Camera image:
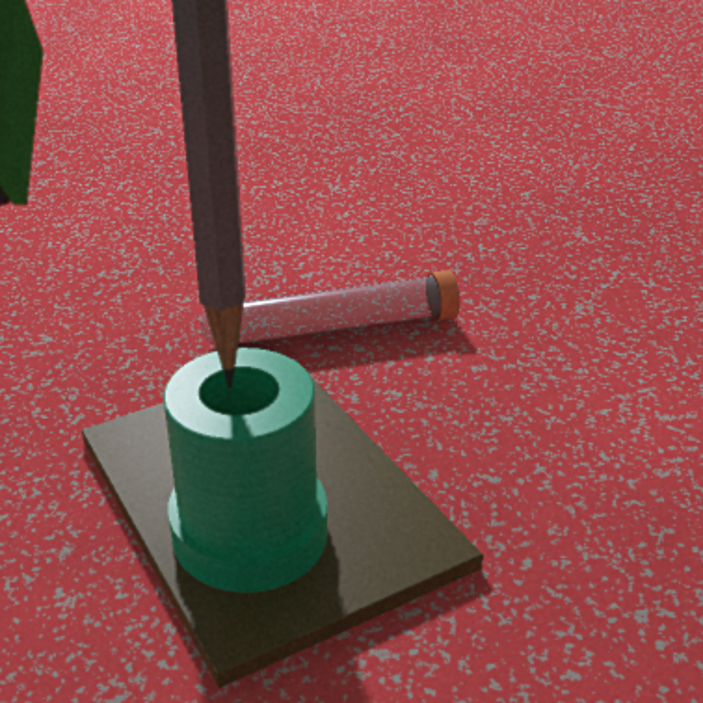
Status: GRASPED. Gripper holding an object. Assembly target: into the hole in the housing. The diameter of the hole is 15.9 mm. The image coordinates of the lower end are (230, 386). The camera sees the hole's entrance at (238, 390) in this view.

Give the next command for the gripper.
It's lined up and straight, so push it straight in.
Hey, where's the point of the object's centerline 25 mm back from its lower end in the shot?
(221, 274)
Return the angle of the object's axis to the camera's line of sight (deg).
53°
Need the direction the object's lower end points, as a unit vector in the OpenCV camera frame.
[0.06, 0.84, 0.53]
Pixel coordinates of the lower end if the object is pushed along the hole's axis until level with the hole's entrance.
(230, 391)
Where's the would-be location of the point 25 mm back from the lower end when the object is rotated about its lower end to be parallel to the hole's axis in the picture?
(221, 274)
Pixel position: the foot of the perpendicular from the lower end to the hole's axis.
(238, 385)
